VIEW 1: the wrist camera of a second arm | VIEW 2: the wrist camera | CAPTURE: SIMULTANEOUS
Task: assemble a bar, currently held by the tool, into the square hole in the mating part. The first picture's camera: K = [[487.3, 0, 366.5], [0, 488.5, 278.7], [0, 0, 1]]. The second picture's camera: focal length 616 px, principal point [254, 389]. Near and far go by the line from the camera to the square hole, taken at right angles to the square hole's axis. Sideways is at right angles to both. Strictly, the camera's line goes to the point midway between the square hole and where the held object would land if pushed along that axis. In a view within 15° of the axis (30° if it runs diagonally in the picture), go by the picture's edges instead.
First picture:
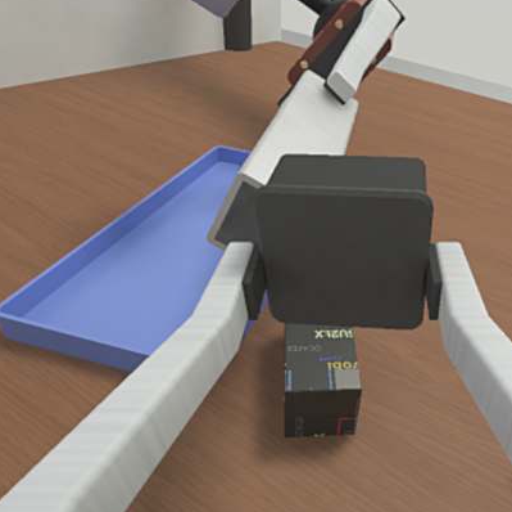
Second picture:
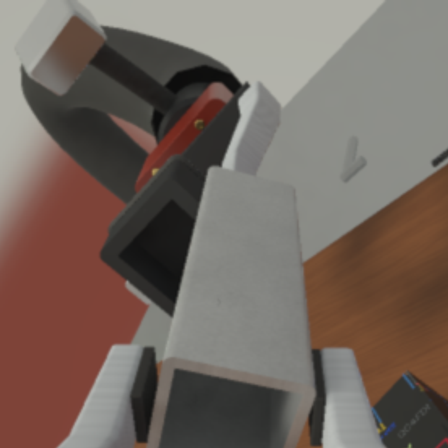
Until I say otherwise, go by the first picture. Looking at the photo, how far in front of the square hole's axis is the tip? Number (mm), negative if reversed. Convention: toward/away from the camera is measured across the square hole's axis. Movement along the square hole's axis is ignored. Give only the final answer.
-15.8
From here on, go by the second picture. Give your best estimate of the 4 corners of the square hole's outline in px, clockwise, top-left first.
[171, 198], [235, 257], [180, 308], [117, 256]
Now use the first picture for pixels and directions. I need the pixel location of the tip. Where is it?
[264, 230]
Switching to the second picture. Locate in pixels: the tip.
[243, 217]
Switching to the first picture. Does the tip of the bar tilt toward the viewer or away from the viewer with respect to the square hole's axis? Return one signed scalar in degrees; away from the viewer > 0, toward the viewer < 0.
0
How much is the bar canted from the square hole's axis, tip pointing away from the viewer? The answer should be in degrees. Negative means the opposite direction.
0
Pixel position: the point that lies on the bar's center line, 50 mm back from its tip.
[294, 164]
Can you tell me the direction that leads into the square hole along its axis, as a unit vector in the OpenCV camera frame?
[-0.08, 0.61, -0.79]
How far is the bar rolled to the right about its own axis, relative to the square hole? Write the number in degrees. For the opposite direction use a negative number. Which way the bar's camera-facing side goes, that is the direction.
32
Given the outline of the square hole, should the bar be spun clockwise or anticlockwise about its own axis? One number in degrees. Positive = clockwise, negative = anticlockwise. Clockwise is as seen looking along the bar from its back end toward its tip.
32
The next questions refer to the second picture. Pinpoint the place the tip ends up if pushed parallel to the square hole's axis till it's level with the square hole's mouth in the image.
[243, 215]
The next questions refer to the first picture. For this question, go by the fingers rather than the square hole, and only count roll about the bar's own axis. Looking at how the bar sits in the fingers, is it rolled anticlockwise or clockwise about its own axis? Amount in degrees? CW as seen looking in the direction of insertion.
Clockwise, 13°
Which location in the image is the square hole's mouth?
[352, 220]
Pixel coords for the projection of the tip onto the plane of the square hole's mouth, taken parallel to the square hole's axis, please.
[262, 234]
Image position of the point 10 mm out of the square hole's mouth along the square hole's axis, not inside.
[356, 204]
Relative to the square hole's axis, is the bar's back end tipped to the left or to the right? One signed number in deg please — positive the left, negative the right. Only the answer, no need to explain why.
0
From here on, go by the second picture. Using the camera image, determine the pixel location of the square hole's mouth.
[176, 256]
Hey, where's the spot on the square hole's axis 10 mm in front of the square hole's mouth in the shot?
[172, 268]
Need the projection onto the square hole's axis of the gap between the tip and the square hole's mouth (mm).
2.1 mm
